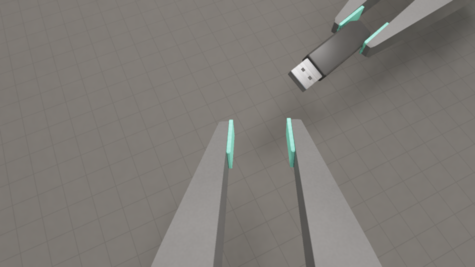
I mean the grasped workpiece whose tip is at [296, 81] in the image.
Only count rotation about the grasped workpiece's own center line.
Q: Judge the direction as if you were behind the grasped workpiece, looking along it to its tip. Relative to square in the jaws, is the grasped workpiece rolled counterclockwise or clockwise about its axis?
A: counterclockwise
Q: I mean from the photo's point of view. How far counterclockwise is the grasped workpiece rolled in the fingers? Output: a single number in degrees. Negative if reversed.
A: -18
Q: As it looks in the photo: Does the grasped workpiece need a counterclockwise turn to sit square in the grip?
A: yes
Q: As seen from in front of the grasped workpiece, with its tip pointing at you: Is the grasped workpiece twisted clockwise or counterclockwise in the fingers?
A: clockwise
